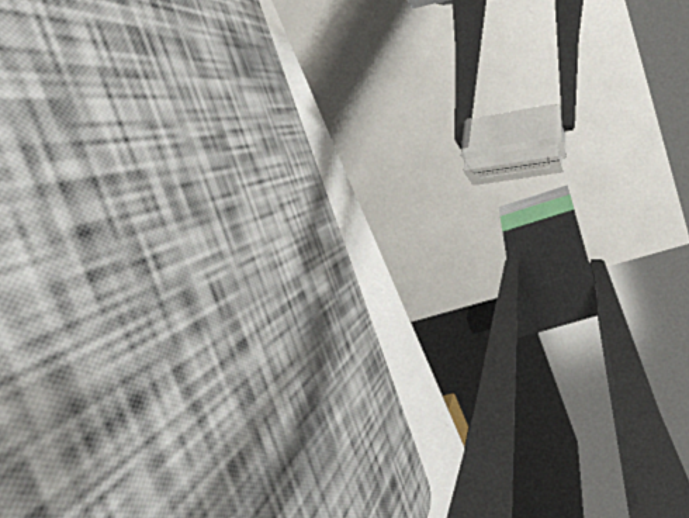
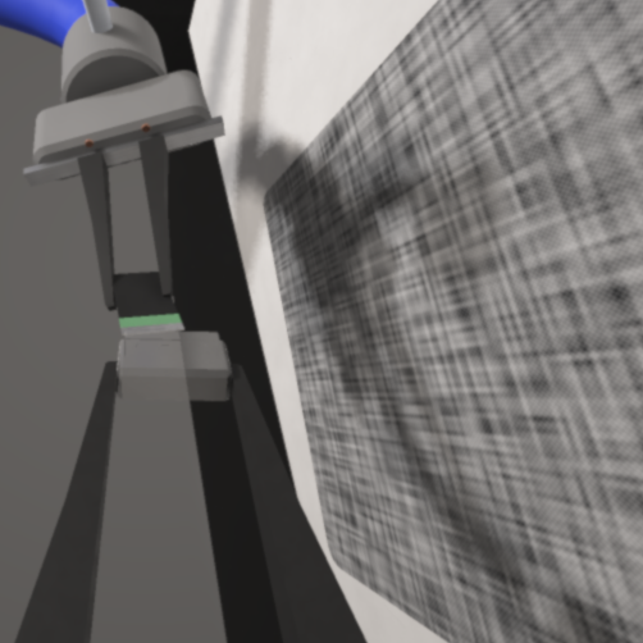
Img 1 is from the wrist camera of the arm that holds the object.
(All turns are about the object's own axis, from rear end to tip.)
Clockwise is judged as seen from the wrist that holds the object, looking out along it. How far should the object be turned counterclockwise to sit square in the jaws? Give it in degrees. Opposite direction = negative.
-17
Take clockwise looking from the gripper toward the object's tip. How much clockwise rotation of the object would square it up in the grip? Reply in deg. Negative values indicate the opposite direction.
17
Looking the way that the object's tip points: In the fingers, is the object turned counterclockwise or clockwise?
Counterclockwise
